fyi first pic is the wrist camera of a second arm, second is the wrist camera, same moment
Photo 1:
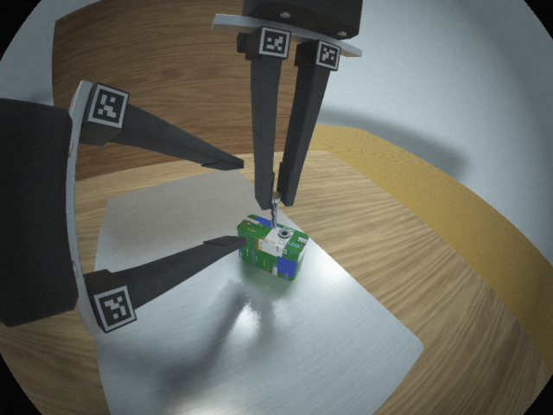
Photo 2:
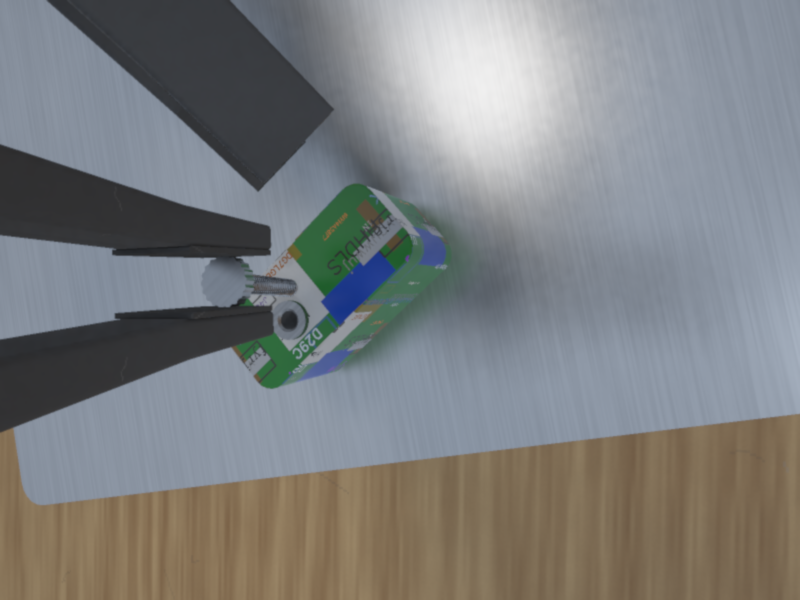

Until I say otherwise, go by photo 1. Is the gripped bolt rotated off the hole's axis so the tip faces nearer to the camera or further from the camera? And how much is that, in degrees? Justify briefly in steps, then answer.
If it were straight, the gripped bolt would be seen about 50° from end-on
It's seen about 50° from end-on
Its rear end leans 50 - 50 = 0°
Answer: 0 degrees
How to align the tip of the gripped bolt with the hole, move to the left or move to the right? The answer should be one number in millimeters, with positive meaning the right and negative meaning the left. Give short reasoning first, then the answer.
Tip at (273, 226), hole at (284, 232)
Gap along the axis ≈ 6.0 mm
Pushed straight in, it lands at (273, 231)
Its miss has a component of 11.4 px to the left
Scale that way ≈ 1.15 px/mm
Offset = 11.4 / 1.15 = 9.9 mm
Answer: +9.9
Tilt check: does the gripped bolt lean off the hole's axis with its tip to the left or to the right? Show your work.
Tip at (273, 226)
30 mm back along its center line: (274, 196)
If it were straight, that would be at (276, 196)
The difference has a component of 1.9 px to the left
At about 1.32 px/mm, that's 1.9 / 1.32 = 1.4 mm
Its rear end leans asin(1.4 / 30) = 3° that way, so its tip points to the right
Answer: right
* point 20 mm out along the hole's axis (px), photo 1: (286, 214)
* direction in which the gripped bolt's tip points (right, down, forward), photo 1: [-0.05, 0.82, 0.57]
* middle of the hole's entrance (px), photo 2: (287, 320)
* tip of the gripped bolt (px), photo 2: (289, 288)
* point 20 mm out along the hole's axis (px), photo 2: (248, 323)
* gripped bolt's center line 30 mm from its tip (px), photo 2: (226, 281)
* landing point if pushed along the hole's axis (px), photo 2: (300, 288)
